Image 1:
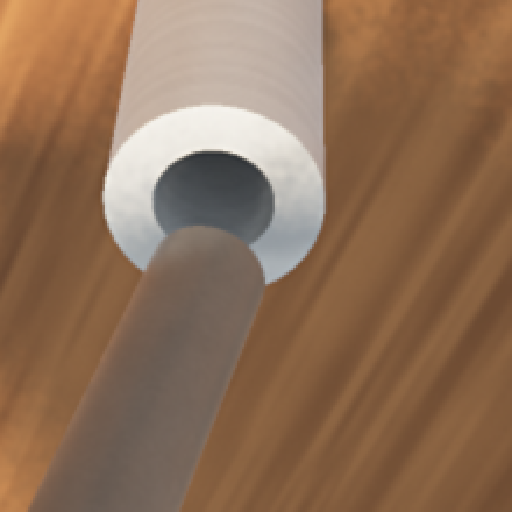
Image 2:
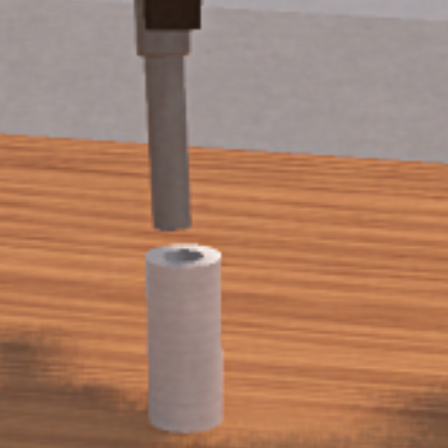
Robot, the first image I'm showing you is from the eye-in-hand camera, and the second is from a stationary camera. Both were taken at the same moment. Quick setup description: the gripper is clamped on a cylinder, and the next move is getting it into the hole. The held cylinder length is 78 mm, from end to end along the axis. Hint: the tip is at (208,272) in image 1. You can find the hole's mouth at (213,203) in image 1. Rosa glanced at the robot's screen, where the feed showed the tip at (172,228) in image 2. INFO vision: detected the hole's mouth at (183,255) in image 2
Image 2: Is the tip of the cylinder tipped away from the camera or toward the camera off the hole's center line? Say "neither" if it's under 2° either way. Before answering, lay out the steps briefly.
If it were straight, the cylinder would be seen about 73° from end-on
It's seen about 83° from end-on
Its tail end leans 83 - 73 = 10° away from the camera, so its tip points toward the camera
So: toward

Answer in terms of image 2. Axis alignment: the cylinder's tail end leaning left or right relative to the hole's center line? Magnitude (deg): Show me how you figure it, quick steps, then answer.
Tip at (172,228)
30 mm back along its center line: (166,114)
If it were straight, that would be at (170,118)
The difference has a component of 3.4 px left
At about 3.8 px/mm, that's 3.4 / 3.8 = 0.9 mm
Its tail end leans asin(0.9 / 30) = 2° that way, so its tip points right
So: left, 2°

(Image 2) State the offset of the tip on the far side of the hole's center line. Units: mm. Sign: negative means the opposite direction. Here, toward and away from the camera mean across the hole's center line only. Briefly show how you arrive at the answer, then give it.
Image 2: tip at (172,228), hole at (183,255)
Image 1: tip at (208,272), hole at (213,203)
Let g be the gap along the axis, d the offset away from image 2's camera, and s the offset to the right in image 2
s ≈ -2.8 mm
In image 2 it looks 7.2 mm out along the axis: 0.95 g + 0.31 d = 7.2
In image 1 it looks 0.1 mm across the axis (right is positive): -1.0 d + 0.08 s = 0.1
Solving: g = 7.7 mm, d = -0.3 mm
So: -0.3

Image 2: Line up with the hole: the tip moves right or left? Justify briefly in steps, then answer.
Tip at (172,228), hole at (183,255)
Gap along the axis ≈ 7.7 mm
Pushed straight in, it lands at (172,256)
Its miss has a component of 10.3 px left
Scale that way ≈ 3.71 px/mm
Offset = 10.3 / 3.71 = 2.8 mm
So: right
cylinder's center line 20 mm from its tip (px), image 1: (153,399)
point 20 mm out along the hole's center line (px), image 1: (203,322)
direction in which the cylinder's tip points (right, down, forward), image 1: [0.35, -0.50, 0.79]
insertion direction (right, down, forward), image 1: [0.17, -0.51, 0.84]
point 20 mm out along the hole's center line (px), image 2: (181,183)
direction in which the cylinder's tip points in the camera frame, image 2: [0.03, 0.97, 0.26]
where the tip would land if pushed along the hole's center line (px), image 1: (212,228)

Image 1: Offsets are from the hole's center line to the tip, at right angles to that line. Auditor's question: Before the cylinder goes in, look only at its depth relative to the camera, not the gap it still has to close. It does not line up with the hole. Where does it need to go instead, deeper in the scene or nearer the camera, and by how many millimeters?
Nearer the camera, 2.8 mm

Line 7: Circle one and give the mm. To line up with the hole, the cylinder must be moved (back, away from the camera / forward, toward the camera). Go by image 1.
Forward, toward the camera, 2.8 mm

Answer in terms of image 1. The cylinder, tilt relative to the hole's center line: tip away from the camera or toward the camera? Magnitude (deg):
toward, 1°
